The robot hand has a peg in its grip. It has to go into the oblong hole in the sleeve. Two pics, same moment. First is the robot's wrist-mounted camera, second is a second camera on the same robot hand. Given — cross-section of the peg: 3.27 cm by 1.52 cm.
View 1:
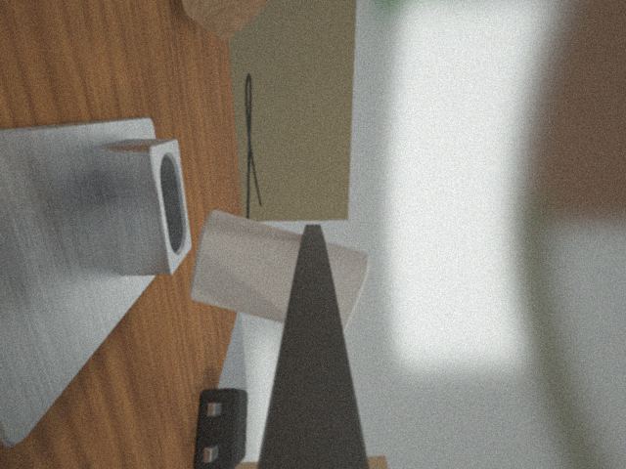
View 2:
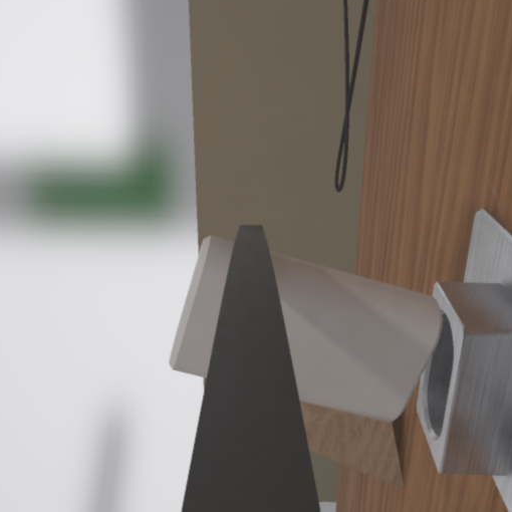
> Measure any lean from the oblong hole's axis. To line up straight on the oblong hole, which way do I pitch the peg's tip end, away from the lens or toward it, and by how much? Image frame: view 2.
Toward the lens, 12°
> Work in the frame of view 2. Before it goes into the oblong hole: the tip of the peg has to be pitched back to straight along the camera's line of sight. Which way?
Toward the lens
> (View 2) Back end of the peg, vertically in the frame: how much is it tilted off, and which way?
12°, up
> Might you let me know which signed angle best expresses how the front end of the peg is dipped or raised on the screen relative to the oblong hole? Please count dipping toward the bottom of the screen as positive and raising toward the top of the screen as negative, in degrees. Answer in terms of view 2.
+12°
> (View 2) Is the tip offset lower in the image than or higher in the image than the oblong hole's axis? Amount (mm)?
higher, 3.4 mm
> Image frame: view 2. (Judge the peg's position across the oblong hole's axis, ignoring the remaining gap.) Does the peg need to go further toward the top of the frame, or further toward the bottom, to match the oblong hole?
Further toward the bottom
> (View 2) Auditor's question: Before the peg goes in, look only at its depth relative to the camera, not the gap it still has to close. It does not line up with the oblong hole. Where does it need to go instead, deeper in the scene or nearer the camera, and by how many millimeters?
Deeper in the scene, 18.8 mm
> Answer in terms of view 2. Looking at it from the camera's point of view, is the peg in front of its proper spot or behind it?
front
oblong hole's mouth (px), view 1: (174, 205)
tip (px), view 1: (200, 254)
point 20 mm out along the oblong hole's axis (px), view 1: (231, 204)
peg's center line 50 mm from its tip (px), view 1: (342, 293)
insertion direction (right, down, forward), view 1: [-1.00, 0.02, -0.05]
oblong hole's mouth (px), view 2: (436, 375)
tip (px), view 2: (412, 360)
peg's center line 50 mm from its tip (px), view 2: (204, 306)
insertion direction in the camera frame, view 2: [1.00, 0.02, -0.05]
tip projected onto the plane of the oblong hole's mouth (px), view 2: (460, 362)
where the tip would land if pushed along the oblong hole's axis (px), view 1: (167, 255)
